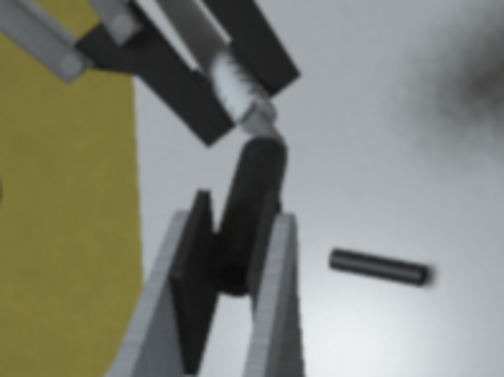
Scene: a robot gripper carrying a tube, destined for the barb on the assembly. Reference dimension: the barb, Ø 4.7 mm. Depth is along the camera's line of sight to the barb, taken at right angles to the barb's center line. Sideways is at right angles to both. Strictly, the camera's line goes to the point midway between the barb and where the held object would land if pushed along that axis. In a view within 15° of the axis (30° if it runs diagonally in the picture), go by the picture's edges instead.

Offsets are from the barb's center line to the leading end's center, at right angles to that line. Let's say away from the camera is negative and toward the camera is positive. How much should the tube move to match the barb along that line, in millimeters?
-5.0 mm
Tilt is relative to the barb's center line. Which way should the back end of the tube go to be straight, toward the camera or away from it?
Away from the camera, by 16°.
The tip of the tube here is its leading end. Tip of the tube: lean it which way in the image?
Left
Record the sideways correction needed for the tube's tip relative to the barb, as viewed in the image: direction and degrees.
Left, 22°
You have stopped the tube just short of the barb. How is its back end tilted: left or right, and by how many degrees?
Left, 22°
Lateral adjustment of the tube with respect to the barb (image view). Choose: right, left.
Right
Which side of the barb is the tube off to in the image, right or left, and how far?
Left, 3.6 mm
